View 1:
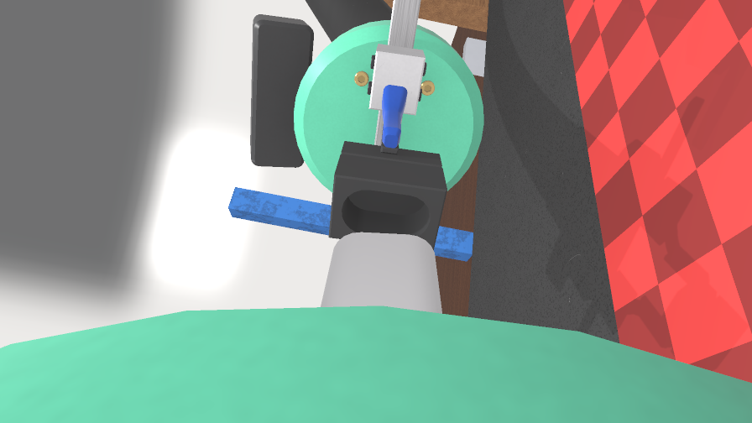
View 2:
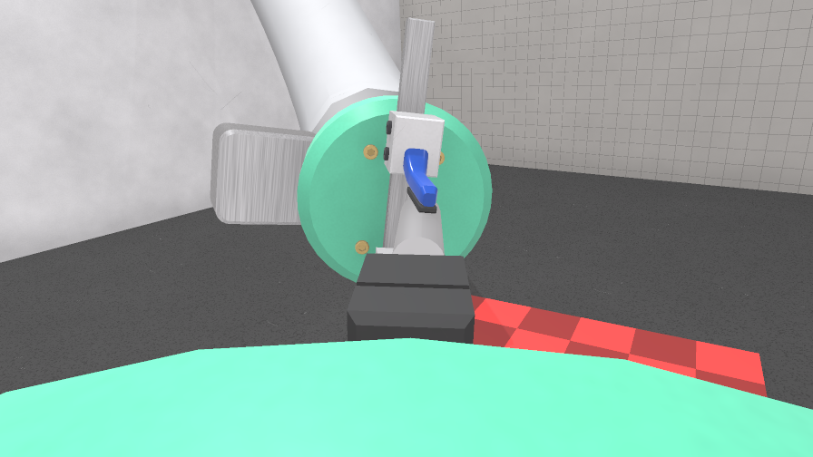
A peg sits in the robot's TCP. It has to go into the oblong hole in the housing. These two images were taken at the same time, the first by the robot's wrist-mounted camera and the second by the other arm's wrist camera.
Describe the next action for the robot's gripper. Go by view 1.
Twist the peg 5° clockwise, as seen from its back end. Then push it straight in.
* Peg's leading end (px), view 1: (383, 258)
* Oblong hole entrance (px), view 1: (385, 215)
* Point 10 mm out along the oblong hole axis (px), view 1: (384, 237)
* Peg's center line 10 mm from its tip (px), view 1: (382, 289)
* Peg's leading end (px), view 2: (415, 281)
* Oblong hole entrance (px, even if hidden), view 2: (413, 319)
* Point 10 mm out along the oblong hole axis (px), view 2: (414, 296)
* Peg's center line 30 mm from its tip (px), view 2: (418, 238)
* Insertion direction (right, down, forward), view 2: [-0.04, 0.29, -0.96]
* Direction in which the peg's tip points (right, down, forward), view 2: [-0.04, 0.29, -0.96]
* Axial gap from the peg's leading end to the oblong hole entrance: 17.7 mm
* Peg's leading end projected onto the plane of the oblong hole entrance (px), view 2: (413, 319)
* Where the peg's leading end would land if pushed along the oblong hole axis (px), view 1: (385, 215)
